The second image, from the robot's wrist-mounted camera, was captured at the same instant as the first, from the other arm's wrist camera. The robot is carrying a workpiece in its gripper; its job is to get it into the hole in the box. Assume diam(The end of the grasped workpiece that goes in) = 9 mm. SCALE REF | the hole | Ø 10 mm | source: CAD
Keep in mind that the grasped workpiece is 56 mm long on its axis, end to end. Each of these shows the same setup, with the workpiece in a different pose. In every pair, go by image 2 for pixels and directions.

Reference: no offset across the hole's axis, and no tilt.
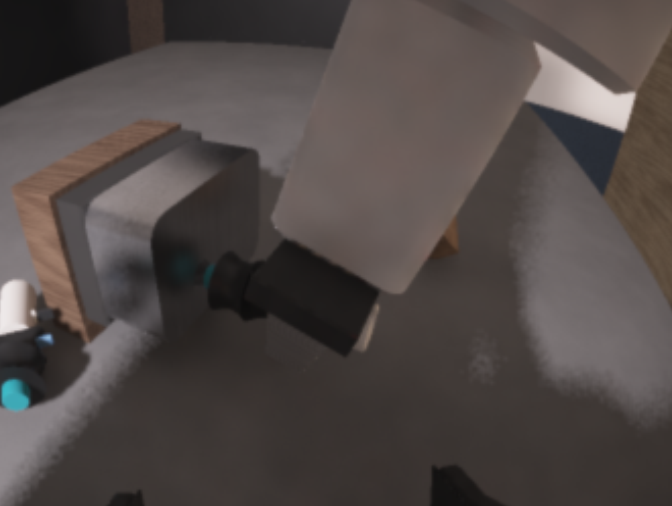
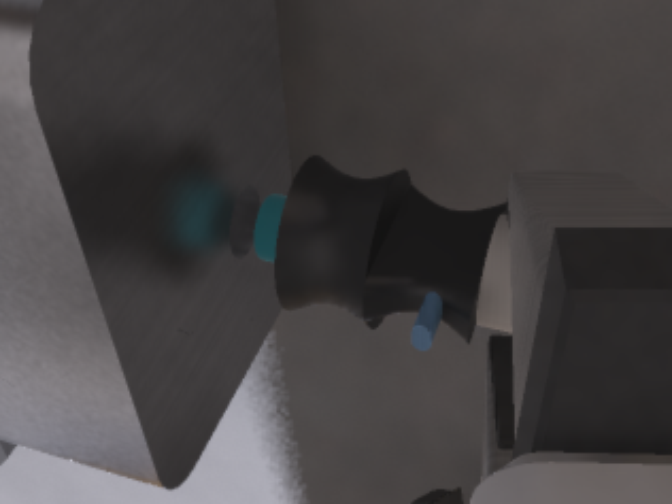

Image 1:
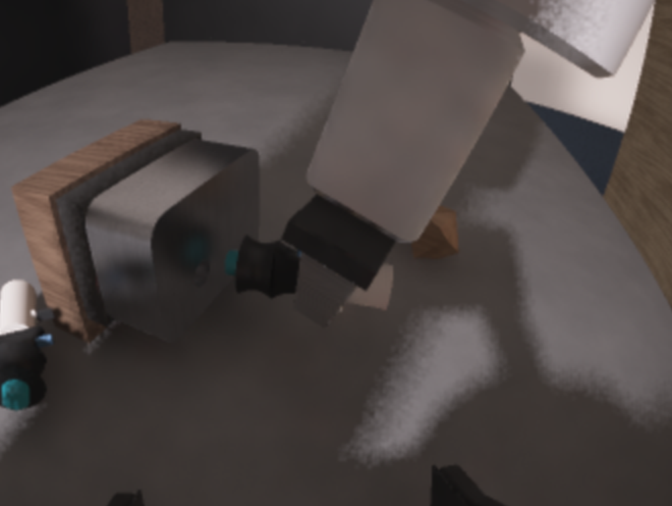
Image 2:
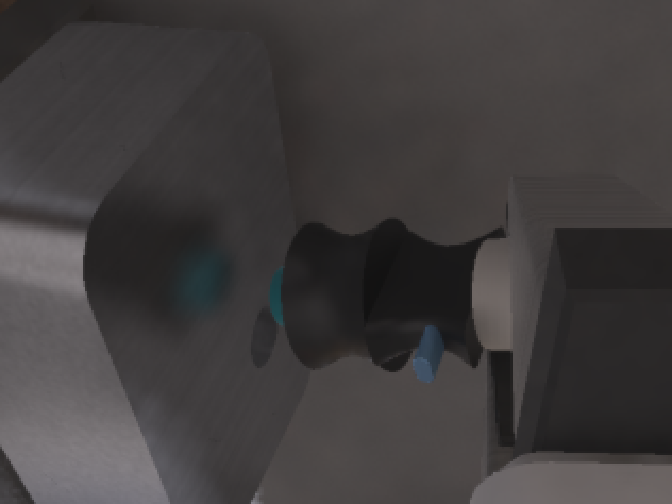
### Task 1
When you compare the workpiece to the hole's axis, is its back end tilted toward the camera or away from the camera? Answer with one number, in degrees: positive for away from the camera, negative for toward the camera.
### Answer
-10

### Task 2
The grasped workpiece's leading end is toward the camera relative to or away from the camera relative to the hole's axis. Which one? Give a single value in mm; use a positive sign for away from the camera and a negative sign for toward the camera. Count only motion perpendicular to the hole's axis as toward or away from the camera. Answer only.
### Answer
-7

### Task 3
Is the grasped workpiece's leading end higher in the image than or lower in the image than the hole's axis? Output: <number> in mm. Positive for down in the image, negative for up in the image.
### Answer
-6

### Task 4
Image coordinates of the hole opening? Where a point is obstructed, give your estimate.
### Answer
(264, 335)

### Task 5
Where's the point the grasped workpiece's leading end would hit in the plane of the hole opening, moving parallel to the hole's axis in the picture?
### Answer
(253, 291)

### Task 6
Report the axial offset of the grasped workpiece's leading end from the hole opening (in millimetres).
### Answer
5 mm

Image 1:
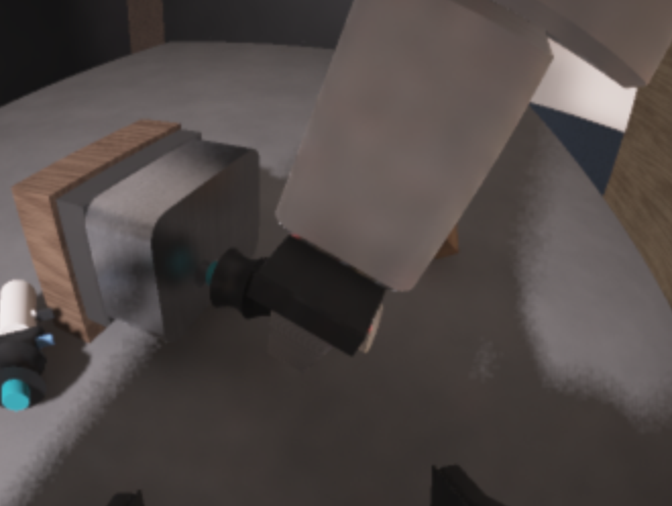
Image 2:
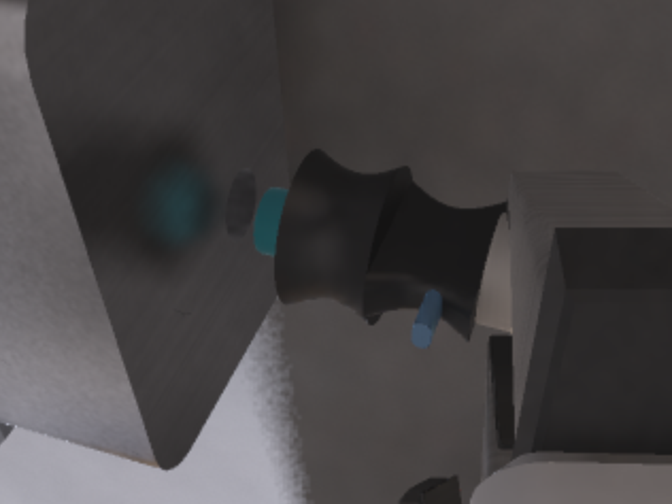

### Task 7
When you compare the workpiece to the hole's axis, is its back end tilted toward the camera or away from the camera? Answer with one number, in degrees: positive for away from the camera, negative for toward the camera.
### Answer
1

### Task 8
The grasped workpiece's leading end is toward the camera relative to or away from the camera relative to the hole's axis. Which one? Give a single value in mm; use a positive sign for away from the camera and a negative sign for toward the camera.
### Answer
-1

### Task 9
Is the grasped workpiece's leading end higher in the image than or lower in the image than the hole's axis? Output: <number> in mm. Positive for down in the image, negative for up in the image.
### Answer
1

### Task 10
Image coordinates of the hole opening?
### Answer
(241, 205)

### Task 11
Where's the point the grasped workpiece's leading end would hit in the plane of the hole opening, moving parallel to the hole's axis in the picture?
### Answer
(236, 214)

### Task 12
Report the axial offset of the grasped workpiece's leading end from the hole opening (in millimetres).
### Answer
4 mm

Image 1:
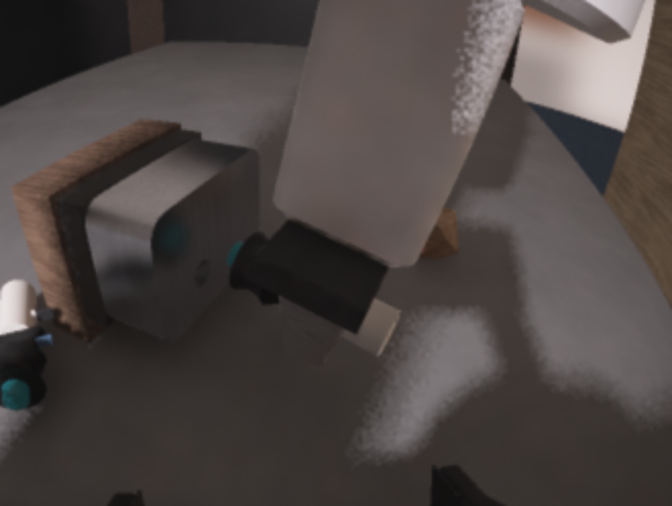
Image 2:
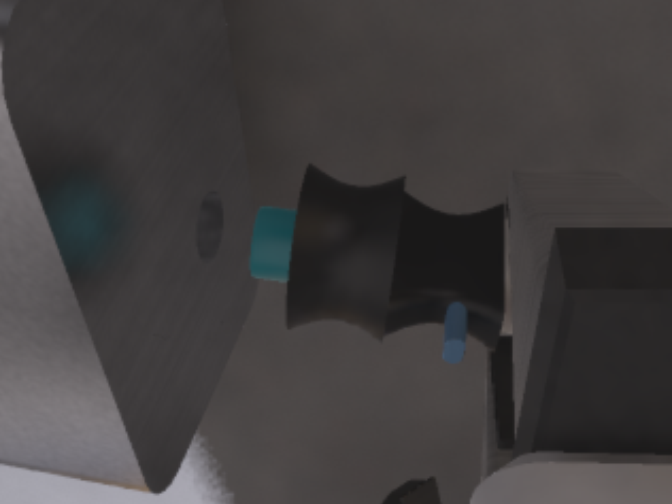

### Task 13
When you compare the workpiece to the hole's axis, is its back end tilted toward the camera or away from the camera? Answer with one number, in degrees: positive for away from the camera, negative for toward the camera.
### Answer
10

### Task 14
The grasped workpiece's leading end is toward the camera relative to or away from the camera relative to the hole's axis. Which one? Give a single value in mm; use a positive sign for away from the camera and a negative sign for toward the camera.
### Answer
-10

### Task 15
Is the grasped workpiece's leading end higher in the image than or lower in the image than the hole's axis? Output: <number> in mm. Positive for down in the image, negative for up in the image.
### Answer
1

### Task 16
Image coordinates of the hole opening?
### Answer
(210, 227)

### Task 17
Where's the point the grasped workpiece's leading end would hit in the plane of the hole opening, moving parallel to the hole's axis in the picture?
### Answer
(182, 233)

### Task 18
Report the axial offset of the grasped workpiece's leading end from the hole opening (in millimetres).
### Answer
10 mm

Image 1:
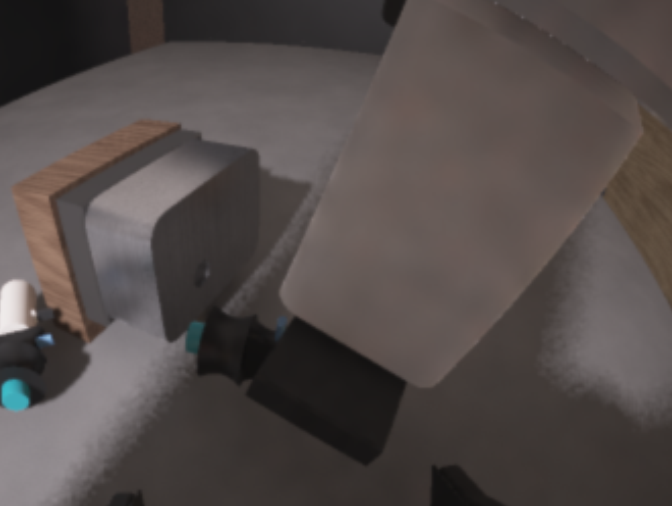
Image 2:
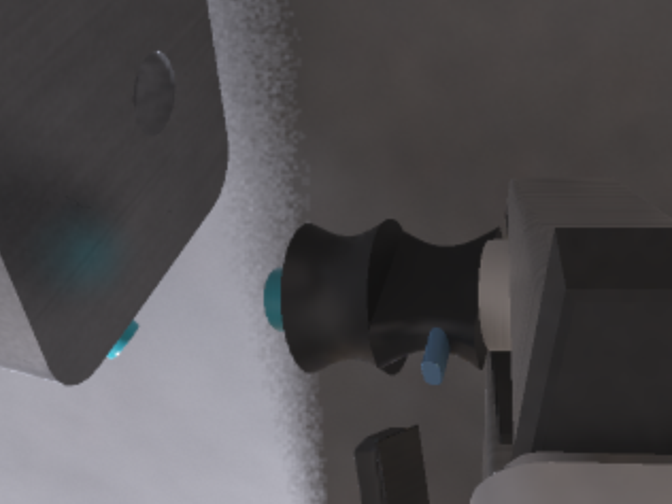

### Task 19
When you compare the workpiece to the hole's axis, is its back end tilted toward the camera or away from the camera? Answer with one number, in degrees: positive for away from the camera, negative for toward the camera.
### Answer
-6

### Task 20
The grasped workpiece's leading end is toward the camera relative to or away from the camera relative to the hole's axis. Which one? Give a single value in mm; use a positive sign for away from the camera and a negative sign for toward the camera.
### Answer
18

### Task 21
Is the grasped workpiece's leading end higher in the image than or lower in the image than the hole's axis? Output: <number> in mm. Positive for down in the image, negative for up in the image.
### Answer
23

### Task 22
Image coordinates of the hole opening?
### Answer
(155, 94)

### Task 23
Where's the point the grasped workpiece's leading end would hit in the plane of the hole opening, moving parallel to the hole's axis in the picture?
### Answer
(187, 279)

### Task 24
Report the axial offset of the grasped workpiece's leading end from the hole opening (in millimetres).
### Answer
14 mm

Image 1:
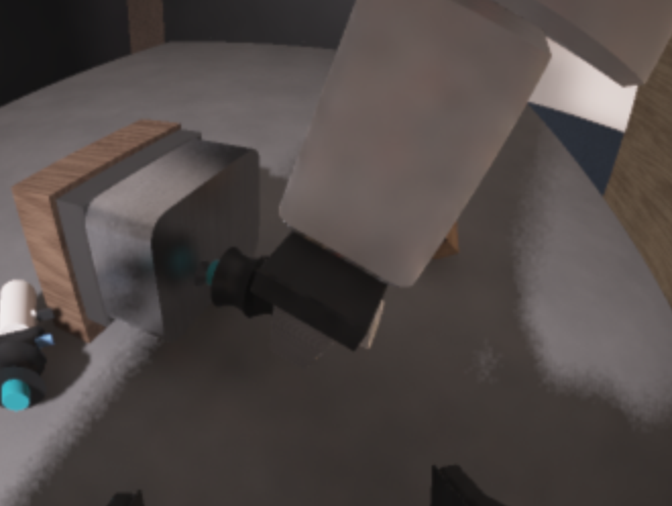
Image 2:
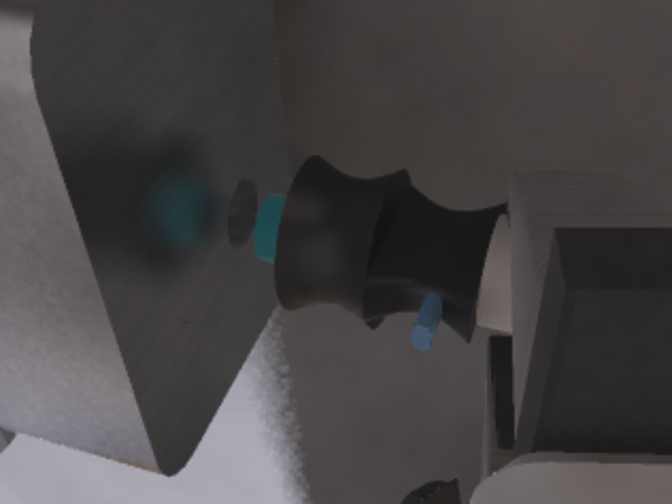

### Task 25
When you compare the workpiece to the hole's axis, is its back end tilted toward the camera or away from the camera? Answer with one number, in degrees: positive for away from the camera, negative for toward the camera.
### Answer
0

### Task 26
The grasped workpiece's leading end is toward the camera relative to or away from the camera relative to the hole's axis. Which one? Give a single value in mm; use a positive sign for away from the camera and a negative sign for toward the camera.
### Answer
-2

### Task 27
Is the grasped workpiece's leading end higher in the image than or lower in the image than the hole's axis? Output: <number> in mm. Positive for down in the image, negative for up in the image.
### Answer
1

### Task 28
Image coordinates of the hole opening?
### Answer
(243, 213)

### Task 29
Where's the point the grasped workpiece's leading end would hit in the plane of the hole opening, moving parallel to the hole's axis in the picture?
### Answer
(237, 221)

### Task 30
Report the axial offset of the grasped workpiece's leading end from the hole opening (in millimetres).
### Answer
4 mm
